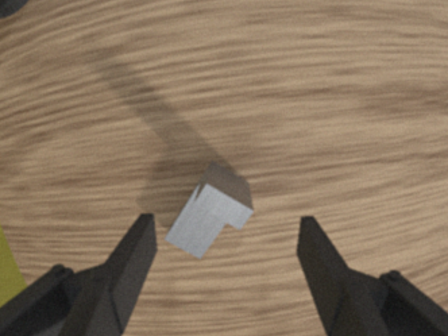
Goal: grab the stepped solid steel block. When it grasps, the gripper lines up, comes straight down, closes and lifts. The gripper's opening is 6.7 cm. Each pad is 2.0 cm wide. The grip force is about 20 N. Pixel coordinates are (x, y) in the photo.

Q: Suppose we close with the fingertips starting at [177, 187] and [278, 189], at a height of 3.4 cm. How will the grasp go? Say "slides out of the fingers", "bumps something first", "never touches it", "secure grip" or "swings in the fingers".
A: secure grip
